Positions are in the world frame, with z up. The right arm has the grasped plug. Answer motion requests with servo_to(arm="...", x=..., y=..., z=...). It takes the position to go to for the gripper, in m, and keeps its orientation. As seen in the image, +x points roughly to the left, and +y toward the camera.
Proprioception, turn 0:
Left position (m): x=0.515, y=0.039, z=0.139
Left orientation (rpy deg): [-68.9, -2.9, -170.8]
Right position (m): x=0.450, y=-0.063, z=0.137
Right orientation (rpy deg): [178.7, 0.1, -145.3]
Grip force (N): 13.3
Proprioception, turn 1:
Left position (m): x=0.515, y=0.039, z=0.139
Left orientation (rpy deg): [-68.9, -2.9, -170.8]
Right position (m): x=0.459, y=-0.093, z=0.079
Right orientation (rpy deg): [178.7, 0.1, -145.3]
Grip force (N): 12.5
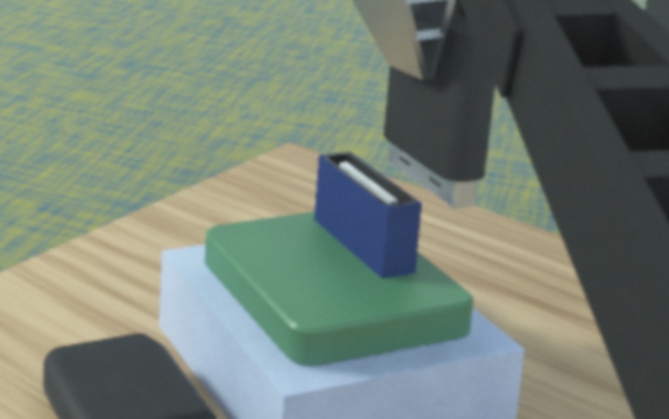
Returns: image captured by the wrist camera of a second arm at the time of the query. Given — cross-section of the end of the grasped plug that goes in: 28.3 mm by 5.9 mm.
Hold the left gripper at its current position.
servo_to(arm="left", x=0.515, y=0.039, z=0.139)
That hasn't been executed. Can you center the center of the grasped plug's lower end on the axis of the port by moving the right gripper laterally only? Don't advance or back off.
servo_to(arm="right", x=0.473, y=-0.098, z=0.079)
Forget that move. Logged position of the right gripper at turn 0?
x=0.450, y=-0.063, z=0.137
